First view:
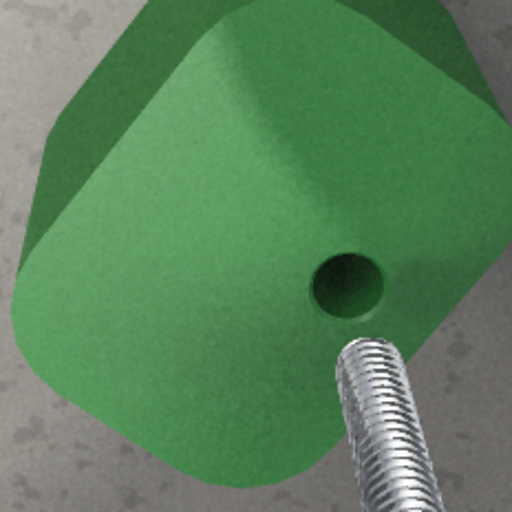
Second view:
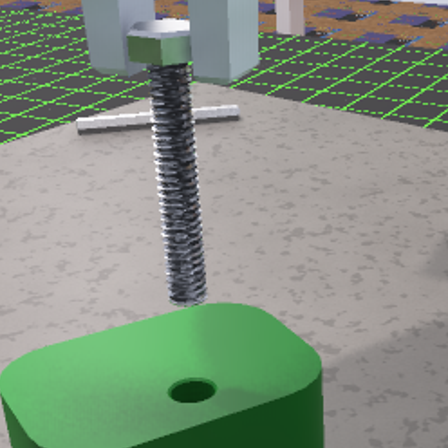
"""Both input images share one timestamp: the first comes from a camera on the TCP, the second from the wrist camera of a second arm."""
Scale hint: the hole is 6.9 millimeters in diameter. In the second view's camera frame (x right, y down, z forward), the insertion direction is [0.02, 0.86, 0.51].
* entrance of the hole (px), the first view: [348, 288]
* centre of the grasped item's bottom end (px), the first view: [368, 365]
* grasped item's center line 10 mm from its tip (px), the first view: [384, 433]
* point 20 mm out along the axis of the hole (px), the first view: [374, 412]
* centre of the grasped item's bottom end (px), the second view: [187, 298]
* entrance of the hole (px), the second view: [192, 390]
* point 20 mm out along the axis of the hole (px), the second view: [180, 273]
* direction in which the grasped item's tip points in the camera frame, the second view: [0.00, 0.87, 0.49]
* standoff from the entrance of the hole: 15.2 mm
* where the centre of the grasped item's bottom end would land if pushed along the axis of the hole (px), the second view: [196, 385]
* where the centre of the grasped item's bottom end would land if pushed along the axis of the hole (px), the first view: [349, 275]
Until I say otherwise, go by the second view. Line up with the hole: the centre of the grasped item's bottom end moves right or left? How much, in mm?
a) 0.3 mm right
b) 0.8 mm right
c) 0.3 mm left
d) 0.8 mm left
d
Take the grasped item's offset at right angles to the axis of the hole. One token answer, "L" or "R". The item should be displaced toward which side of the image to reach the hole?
L
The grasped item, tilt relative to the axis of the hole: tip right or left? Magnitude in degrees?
left, 1°
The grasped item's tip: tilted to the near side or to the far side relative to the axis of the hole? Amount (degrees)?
near side, 1°
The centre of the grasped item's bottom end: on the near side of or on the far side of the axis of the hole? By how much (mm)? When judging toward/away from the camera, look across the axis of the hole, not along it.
far side, 1.2 mm
